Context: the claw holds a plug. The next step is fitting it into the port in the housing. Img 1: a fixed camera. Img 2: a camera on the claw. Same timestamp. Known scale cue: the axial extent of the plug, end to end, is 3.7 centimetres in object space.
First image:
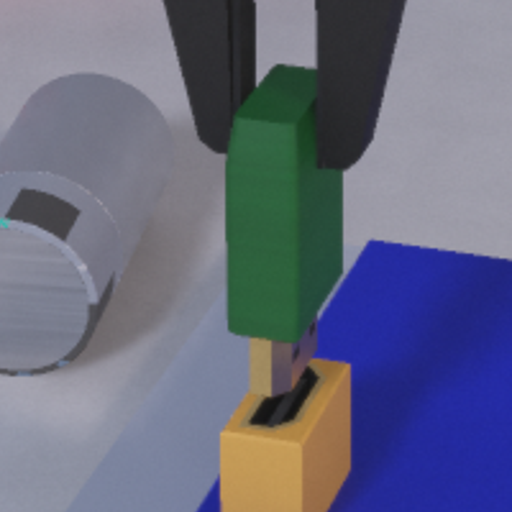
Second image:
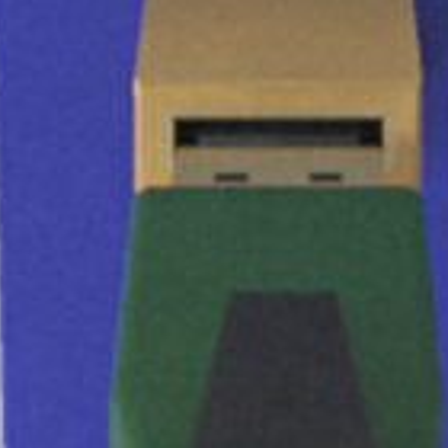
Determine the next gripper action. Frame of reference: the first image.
It's lined up and straight, so slide it straight in.
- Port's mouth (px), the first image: (286, 396)
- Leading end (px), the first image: (286, 368)
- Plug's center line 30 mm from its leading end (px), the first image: (285, 147)
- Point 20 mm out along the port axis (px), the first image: (285, 251)
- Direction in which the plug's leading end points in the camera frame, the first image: [-0.04, 0.92, 0.39]
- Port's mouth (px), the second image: (278, 149)
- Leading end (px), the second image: (278, 176)
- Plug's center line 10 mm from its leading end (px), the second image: (278, 253)
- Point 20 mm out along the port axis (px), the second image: (277, 305)
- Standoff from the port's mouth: 3.8 mm
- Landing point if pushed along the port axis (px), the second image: (278, 149)
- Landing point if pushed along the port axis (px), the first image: (287, 396)
